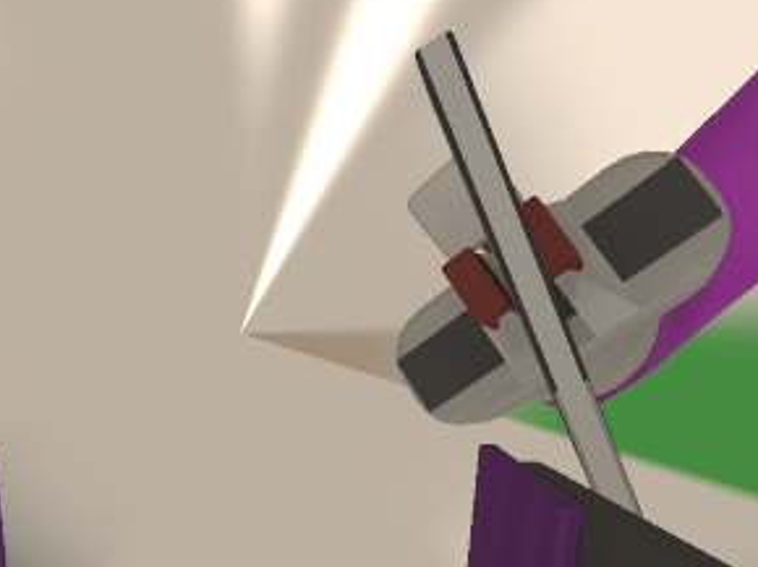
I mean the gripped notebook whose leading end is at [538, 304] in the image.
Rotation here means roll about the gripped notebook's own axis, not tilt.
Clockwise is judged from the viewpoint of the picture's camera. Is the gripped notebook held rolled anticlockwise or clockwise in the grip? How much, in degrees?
12.8° clockwise
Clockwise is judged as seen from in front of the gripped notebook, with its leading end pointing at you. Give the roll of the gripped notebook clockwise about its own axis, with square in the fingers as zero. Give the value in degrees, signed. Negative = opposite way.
12.8
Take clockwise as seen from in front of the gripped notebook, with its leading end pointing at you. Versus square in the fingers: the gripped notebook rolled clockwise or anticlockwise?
clockwise
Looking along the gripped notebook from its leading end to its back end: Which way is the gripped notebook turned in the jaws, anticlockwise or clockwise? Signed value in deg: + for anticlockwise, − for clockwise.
-12.8
